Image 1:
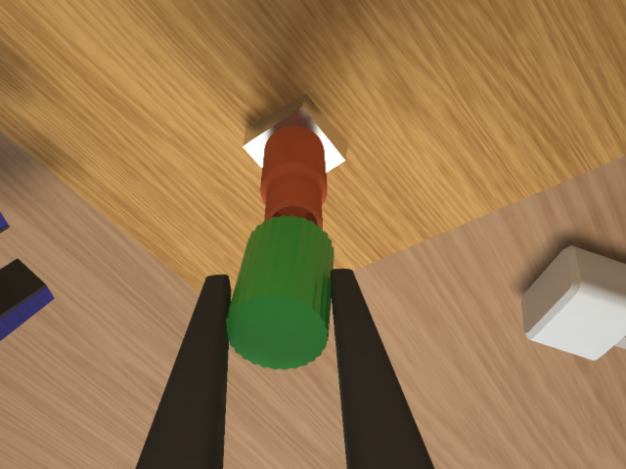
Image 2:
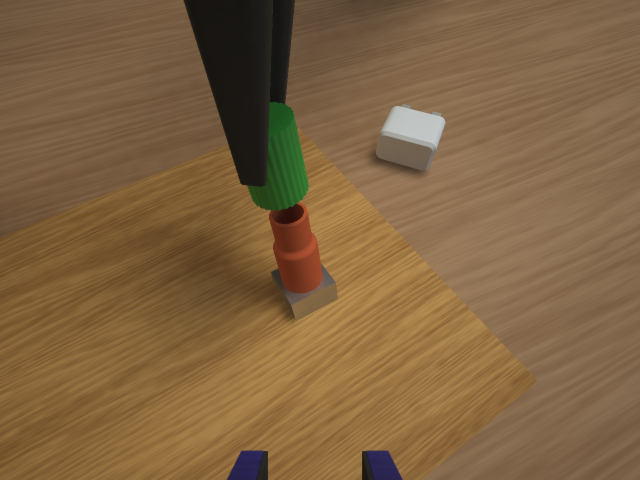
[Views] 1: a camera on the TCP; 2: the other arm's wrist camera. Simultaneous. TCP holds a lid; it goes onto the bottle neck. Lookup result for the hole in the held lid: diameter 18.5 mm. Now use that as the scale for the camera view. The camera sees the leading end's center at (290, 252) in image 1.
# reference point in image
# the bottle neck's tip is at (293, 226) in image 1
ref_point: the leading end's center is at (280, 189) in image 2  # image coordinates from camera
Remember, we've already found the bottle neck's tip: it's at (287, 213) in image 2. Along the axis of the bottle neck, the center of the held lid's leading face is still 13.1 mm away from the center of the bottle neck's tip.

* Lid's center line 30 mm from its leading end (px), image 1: (276, 330)
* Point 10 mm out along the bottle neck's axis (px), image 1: (293, 247)
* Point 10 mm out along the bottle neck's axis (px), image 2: (283, 194)
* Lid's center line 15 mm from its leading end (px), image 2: (271, 159)
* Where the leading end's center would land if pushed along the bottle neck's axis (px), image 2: (285, 214)
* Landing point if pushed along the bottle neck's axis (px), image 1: (290, 224)

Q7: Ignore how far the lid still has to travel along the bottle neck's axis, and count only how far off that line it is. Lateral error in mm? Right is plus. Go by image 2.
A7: -1.0 mm

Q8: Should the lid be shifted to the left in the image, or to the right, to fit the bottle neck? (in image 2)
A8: It should be shifted to the right.

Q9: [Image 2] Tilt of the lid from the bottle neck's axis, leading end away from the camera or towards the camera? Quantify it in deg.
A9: Away, 5°

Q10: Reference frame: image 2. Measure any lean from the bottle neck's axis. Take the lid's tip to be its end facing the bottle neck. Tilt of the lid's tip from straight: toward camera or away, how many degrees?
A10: Away, 5°

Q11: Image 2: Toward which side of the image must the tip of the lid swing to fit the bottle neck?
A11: Left

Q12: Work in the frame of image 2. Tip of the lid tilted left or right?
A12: Right

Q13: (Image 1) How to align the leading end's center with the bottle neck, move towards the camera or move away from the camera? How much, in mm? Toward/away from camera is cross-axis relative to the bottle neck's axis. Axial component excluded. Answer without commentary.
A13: Away, 0.8 mm

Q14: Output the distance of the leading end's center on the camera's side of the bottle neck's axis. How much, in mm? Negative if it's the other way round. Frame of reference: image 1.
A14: +0.8
